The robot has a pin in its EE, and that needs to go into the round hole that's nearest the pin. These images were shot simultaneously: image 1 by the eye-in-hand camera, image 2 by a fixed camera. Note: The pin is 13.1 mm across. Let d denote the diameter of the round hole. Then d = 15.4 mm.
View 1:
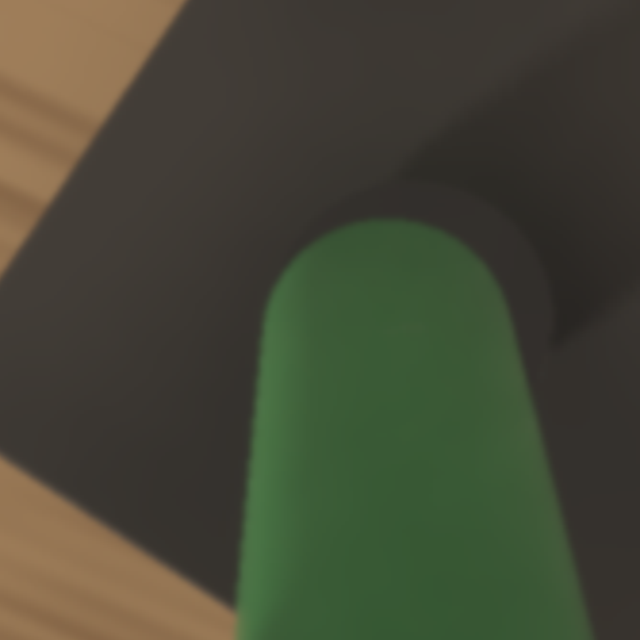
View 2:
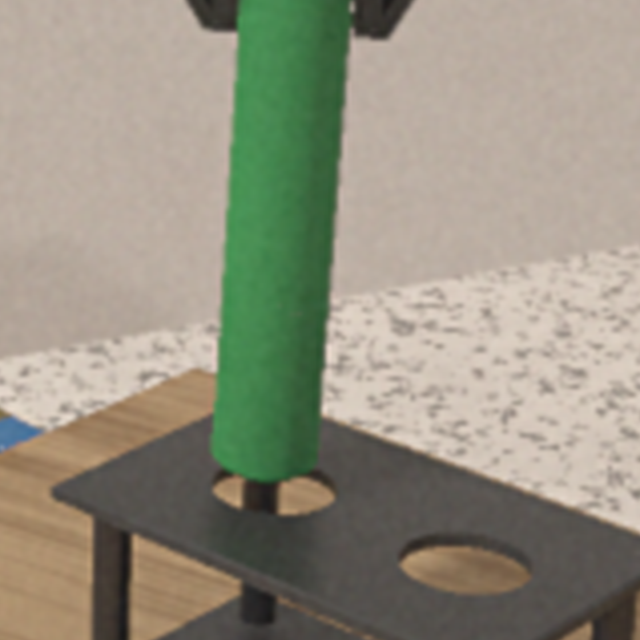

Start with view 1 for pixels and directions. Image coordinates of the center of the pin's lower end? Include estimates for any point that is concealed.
(387, 336)
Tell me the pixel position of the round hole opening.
(412, 322)
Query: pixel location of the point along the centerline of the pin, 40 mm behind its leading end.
(408, 605)
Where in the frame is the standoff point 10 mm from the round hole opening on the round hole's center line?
(411, 359)
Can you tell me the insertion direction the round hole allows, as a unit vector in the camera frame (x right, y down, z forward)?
[-0.03, -0.30, 0.95]
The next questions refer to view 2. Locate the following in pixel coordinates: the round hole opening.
(274, 486)
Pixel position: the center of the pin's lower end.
(264, 460)
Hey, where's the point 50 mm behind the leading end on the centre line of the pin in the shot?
(290, 80)
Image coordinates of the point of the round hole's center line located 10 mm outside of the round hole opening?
(276, 410)
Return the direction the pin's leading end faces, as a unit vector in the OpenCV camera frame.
[-0.01, 0.95, 0.32]
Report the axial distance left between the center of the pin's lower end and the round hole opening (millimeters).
3.4 mm
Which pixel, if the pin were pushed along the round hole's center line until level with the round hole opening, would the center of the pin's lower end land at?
(263, 485)
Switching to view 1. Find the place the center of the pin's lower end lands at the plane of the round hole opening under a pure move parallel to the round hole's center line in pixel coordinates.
(388, 324)
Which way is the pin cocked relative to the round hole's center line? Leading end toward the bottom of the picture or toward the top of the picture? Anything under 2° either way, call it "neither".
Up
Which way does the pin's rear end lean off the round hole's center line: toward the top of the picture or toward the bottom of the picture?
Down
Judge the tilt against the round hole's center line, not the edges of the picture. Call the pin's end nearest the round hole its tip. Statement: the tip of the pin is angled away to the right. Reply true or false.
false
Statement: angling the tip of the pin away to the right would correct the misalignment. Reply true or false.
true
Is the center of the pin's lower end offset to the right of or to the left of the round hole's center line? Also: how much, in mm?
Left, 1.3 mm
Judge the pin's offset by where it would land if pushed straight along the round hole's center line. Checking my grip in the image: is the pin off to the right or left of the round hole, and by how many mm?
Left, 1.3 mm
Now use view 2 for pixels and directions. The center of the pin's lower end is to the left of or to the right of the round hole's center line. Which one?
Left
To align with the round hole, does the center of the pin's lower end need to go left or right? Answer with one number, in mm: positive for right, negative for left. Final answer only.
1.3
